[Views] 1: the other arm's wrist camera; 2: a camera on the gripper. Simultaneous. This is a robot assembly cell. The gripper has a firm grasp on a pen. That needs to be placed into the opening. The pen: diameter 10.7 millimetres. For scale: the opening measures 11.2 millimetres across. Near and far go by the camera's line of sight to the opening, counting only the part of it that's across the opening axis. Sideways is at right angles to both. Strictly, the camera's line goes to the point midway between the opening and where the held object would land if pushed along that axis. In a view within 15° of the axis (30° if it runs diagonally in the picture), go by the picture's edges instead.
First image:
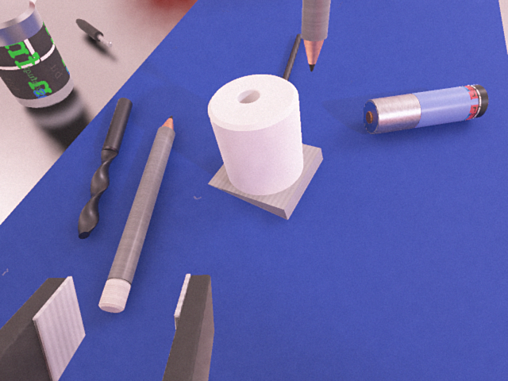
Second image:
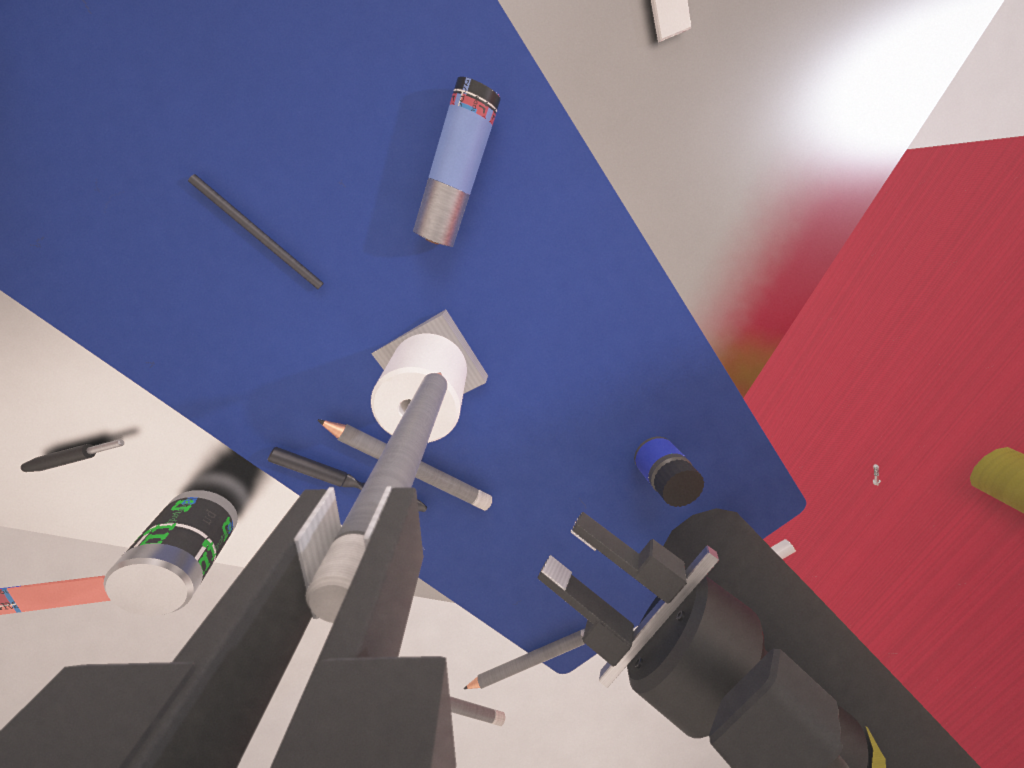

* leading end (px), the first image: (311, 71)
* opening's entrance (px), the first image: (248, 96)
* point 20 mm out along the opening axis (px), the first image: (240, 56)
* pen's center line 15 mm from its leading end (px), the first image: (314, 36)
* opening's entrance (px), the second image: (410, 409)
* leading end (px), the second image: (440, 373)
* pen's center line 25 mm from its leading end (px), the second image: (430, 393)
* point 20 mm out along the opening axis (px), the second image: (401, 432)
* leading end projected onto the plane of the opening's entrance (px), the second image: (442, 364)
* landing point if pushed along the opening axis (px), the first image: (312, 89)
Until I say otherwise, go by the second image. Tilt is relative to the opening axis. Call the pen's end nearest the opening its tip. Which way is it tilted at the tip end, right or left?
right
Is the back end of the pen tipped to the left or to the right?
left
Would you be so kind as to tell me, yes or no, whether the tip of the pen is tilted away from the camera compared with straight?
Yes
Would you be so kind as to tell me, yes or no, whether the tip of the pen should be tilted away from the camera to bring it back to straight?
No
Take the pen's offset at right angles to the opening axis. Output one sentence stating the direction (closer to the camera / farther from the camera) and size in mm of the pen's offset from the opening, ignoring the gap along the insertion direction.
The pen is 29 mm closer to the camera.
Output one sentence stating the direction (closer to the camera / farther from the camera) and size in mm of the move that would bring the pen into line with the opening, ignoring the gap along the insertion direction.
Move it 29 mm farther from the camera.
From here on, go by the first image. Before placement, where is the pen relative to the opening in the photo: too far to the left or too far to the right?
It's too far to the right.
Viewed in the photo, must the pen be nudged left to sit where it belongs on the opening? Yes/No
Yes
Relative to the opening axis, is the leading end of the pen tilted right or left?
left
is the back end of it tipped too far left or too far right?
right
